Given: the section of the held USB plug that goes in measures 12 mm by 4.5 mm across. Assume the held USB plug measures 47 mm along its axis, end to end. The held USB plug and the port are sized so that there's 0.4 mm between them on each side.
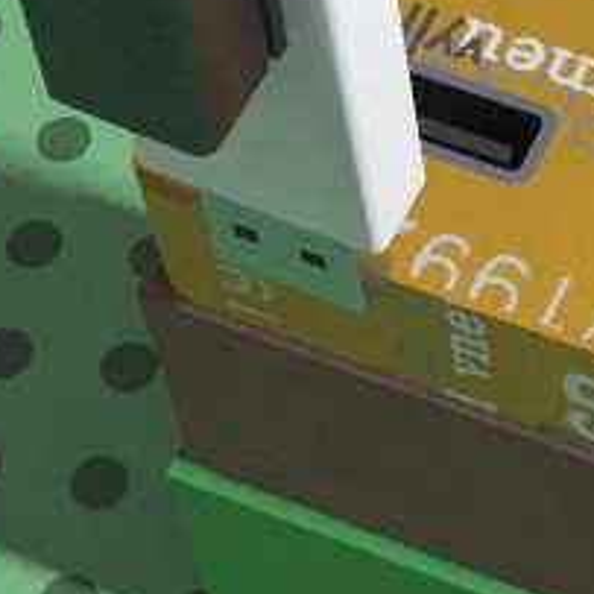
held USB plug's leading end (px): [304, 262]
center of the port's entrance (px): [453, 119]
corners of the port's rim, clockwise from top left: [390, 64], [546, 118], [517, 174], [360, 119]
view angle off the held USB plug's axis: 32 degrees
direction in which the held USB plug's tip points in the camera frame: [-0.01, 0.53, 0.85]
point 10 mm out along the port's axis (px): [442, 42]
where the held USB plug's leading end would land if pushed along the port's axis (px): [307, 275]

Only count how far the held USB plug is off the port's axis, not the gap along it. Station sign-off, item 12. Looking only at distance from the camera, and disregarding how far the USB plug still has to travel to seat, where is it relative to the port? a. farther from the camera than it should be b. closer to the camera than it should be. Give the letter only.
b

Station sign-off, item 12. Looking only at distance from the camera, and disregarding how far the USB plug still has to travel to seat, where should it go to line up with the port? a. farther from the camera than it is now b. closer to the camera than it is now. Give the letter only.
a

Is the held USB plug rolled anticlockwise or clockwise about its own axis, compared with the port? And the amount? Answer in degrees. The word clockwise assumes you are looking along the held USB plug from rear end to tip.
1 degree clockwise
